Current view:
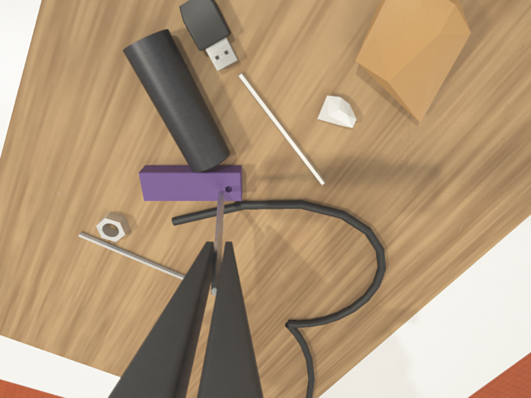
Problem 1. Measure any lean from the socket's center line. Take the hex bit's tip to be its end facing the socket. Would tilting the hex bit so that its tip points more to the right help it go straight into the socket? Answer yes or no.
yes

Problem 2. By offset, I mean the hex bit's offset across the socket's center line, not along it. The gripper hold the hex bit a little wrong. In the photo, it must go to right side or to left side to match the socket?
Right side

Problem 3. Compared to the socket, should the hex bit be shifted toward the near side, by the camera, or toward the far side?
Toward the near side, 1.0 mm.
